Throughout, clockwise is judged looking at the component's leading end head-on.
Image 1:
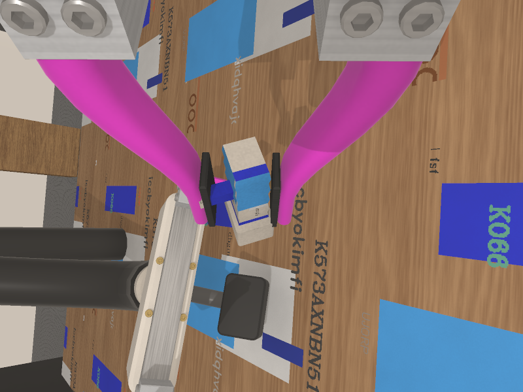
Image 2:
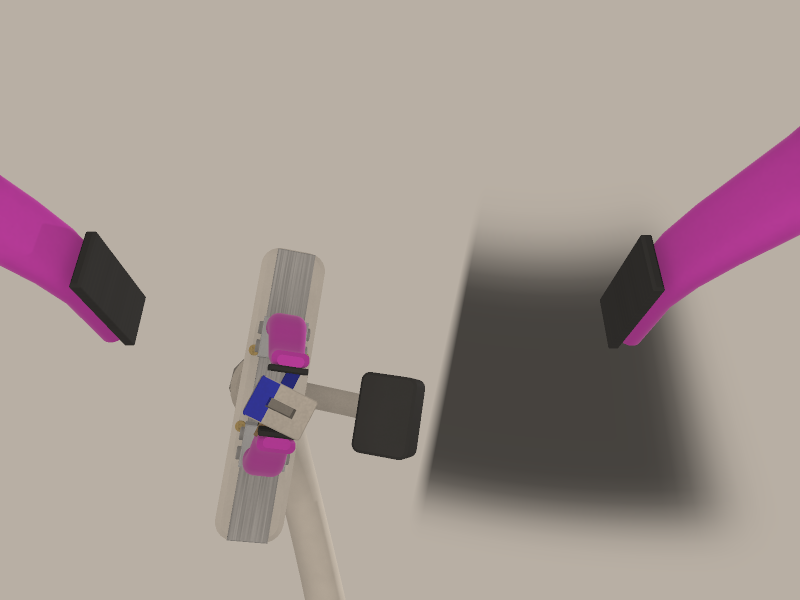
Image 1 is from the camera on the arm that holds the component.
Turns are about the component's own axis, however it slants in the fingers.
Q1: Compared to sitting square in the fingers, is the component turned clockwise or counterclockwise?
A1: Clockwise
